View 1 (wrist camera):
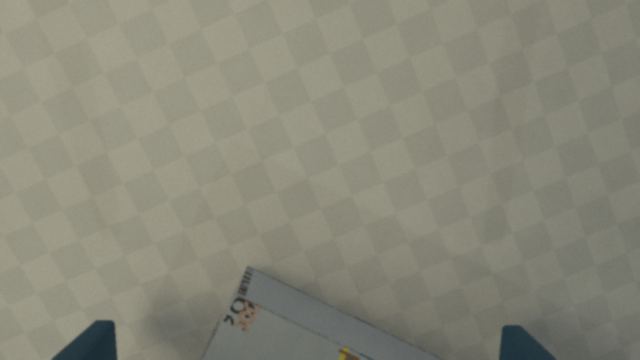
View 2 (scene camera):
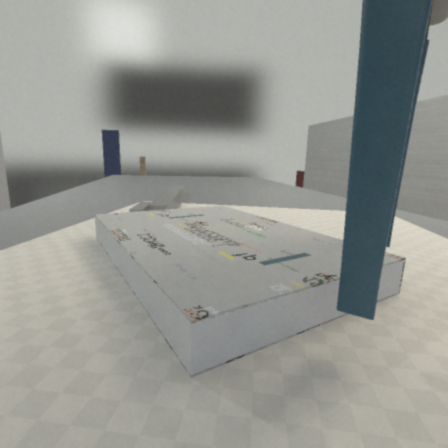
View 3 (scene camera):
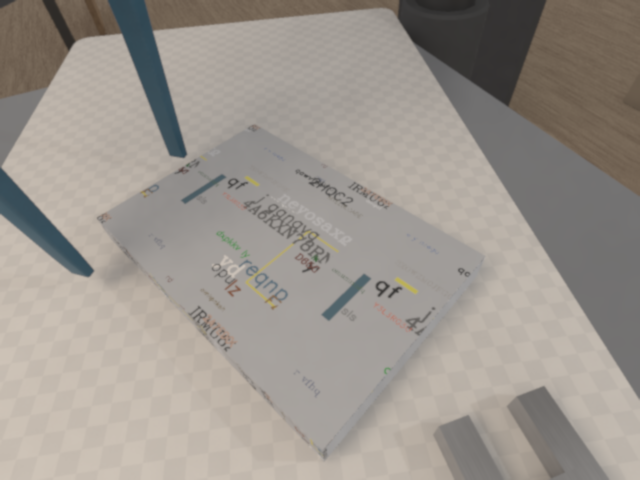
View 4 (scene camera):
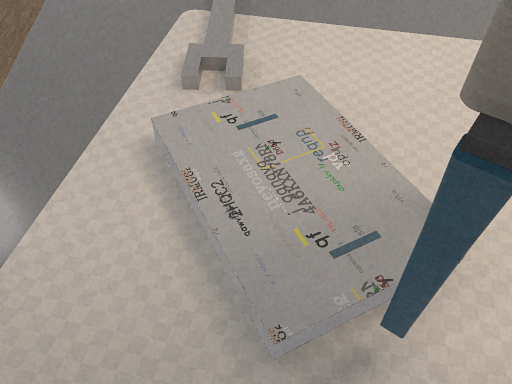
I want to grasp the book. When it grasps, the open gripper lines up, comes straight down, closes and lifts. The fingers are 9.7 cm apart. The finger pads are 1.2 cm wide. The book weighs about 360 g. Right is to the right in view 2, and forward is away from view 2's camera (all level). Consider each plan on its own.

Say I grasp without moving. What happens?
It slips out as the fingers close.

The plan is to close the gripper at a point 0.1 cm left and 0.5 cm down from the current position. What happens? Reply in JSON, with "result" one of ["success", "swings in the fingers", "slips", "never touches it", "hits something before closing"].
{"result": "slips"}

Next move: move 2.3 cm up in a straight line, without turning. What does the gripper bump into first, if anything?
Nothing
